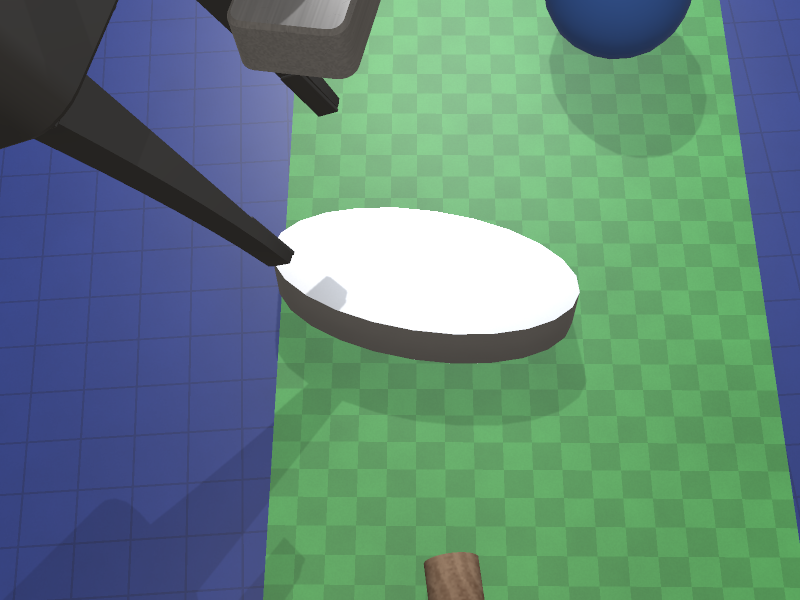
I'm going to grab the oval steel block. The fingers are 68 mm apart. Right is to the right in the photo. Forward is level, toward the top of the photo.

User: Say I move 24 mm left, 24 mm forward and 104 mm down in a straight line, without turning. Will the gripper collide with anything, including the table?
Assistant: Yes.
